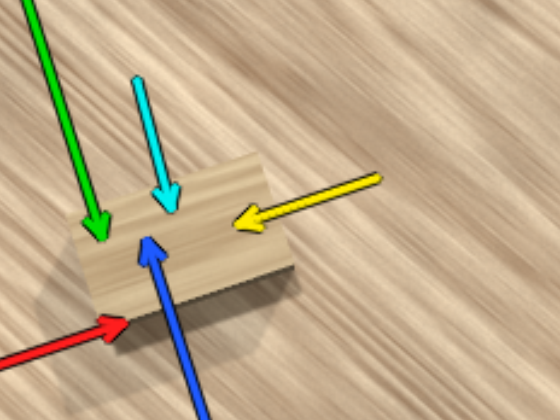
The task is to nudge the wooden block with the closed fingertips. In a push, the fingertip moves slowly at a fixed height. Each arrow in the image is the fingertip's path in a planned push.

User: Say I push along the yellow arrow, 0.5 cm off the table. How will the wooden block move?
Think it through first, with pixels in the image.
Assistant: The push goes from [377, 178] to [239, 224].
In the image, it goes mostly left.
The center of mass is at [182, 242].
The push's line passes through the center of mass.
Pushing left, through the center of mass, slides it with almost no turn.
Answer: It slides along with almost no turn.
